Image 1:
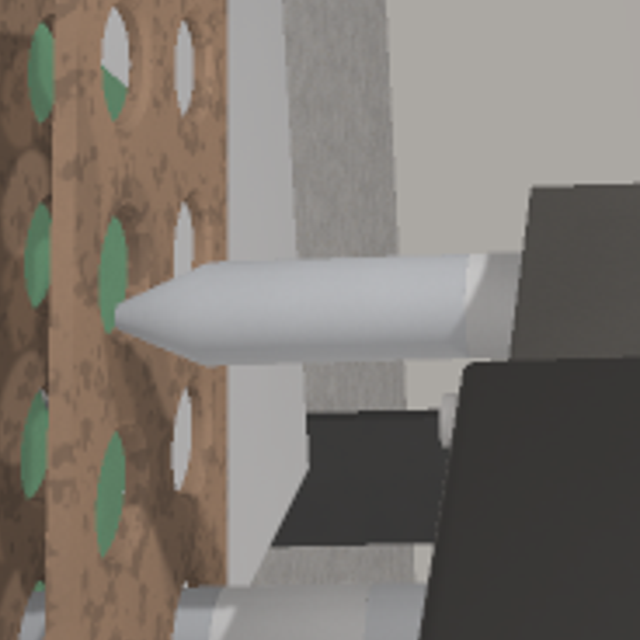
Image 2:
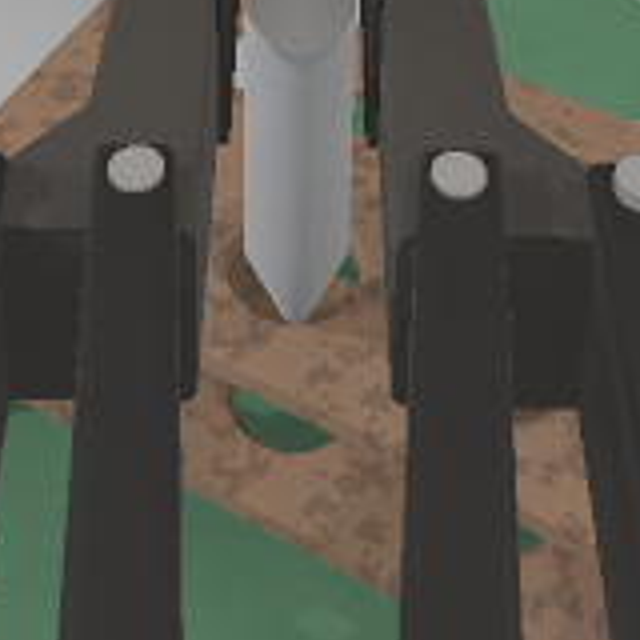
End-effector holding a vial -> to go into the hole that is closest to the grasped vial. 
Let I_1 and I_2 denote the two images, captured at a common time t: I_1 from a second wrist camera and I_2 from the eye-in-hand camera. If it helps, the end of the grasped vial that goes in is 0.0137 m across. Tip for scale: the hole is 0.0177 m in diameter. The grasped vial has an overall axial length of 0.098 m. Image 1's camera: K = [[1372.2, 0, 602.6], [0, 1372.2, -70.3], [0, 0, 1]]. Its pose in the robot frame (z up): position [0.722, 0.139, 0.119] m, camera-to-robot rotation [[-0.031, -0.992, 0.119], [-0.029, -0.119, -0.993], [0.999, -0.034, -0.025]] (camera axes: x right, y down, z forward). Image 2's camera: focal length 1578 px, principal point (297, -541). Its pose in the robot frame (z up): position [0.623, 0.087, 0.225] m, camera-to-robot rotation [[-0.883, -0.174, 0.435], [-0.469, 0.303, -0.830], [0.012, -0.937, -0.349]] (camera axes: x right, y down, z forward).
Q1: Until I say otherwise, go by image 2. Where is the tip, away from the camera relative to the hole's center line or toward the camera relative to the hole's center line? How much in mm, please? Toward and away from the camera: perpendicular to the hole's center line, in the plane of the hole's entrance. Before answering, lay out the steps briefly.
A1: Image 2: tip at (295, 312), hole at (296, 263)
Image 1: tip at (118, 316), hole at (125, 274)
Let g be the gap along the axis, d the offset away from image 2's camera, and s the offset to the right in image 2
s ≈ -0.1 mm
In image 2 it looks -5.7 mm out along the axis: 0.68 g + 0.74 d = -5.7
In image 1 it looks -0.6 mm out along the axis: 0.94 g + 0.29 d + 0.2 s = -0.6
Solving: g = 2.5 mm, d = -10.0 mm
So: Toward, 10.0 mm
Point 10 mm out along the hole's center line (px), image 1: (195, 272)
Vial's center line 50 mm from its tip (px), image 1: (483, 305)
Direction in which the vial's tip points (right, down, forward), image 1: [-1.00, 0.04, 0.02]
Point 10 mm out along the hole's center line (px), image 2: (297, 208)
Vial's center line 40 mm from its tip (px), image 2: (298, 69)
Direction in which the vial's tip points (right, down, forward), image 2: [-0.01, 0.94, 0.34]
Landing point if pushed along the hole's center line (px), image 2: (294, 326)
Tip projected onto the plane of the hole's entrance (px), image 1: (101, 316)

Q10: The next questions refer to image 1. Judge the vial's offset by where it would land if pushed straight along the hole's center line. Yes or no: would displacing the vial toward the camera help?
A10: No
